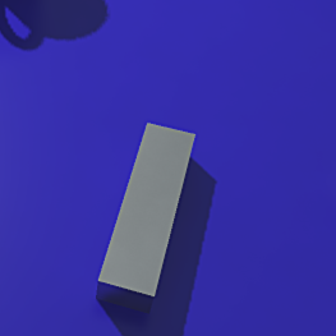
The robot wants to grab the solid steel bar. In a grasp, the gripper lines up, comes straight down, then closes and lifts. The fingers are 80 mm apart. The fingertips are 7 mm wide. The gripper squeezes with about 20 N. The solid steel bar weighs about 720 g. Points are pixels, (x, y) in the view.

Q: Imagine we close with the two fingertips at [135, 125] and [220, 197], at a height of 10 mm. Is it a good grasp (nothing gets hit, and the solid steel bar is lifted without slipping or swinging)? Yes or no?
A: No
